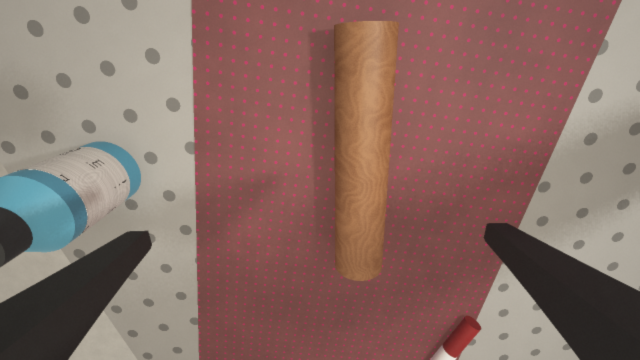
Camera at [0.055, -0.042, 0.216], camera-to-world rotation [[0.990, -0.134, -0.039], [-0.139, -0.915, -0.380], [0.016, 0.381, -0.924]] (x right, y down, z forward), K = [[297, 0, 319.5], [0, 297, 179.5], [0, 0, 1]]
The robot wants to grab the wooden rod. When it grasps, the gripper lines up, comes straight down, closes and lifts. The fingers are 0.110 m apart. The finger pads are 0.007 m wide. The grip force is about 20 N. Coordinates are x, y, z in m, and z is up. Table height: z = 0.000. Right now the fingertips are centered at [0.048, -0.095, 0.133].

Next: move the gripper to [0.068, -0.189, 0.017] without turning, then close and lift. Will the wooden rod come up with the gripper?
Yes.

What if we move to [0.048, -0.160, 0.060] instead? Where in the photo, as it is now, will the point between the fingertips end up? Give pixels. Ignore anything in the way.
[331, 257]

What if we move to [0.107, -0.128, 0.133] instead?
[493, 289]

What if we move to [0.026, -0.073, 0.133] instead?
[237, 179]

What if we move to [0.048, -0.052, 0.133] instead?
[295, 98]
